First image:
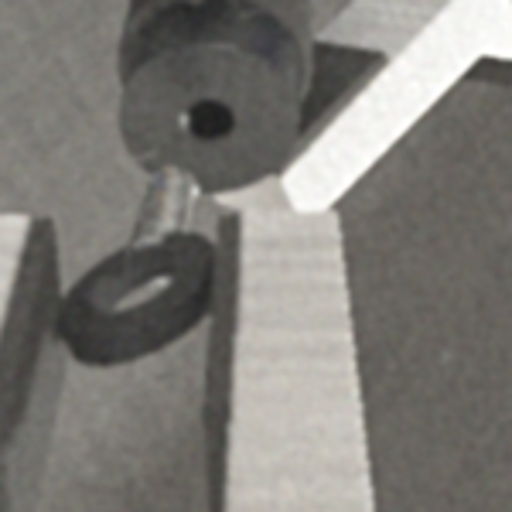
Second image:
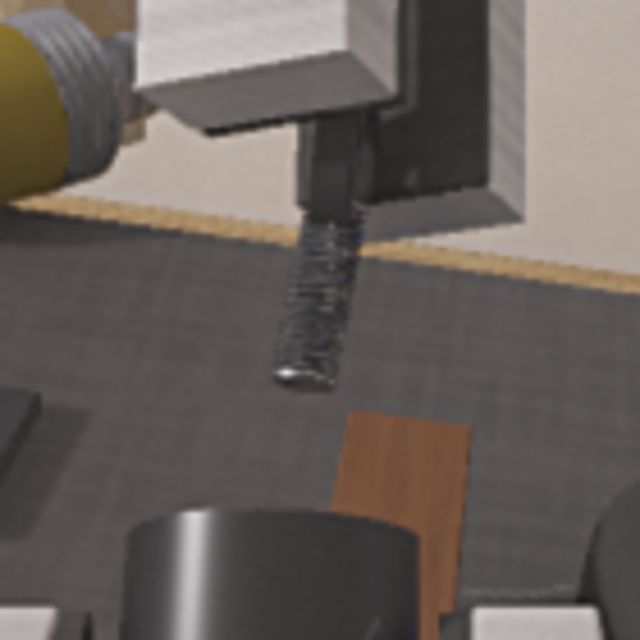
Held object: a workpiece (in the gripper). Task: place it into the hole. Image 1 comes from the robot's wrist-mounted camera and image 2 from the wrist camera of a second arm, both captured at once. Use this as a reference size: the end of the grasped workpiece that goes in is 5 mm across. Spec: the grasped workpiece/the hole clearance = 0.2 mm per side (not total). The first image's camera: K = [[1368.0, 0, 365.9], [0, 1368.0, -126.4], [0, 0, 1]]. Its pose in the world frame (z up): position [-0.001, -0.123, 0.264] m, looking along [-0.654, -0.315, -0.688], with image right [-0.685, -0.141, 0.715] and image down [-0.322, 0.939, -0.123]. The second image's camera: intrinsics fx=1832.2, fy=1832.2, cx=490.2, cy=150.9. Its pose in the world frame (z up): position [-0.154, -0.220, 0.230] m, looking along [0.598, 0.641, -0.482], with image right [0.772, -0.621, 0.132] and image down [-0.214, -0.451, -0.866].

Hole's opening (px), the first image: (209, 121)
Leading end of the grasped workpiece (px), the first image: (172, 186)
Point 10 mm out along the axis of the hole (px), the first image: (203, 176)
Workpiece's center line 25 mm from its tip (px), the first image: (128, 337)
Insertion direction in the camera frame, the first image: [-0.04, -0.41, 0.91]
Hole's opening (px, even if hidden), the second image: (275, 539)
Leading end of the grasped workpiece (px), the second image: (303, 384)
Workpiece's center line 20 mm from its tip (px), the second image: (350, 134)
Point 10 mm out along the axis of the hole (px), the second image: (281, 397)
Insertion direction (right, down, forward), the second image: [0.00, 0.92, -0.39]
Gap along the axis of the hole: 11.7 mm
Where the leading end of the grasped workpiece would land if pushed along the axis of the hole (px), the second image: (296, 547)
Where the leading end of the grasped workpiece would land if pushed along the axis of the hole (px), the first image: (181, 120)
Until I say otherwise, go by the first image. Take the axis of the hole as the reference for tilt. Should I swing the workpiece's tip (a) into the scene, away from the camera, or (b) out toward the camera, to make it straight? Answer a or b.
b
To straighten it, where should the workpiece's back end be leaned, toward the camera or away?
It should be leaned away from the camera.
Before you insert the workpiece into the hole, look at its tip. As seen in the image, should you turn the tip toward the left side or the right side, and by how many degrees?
The left side, 4 degrees
